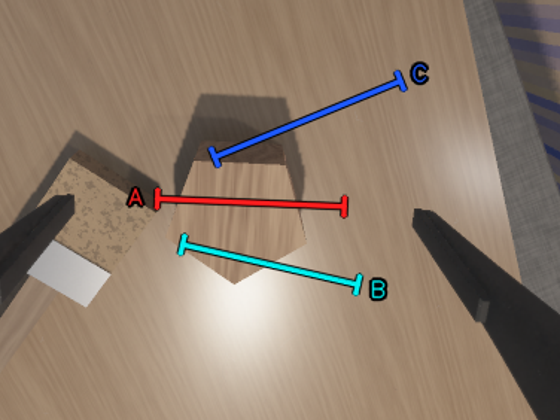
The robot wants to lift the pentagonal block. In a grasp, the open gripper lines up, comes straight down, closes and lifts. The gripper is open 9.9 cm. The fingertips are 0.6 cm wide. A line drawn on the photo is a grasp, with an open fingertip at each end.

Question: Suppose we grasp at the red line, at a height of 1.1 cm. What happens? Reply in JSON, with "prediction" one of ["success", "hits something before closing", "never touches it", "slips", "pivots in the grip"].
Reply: {"prediction": "success"}
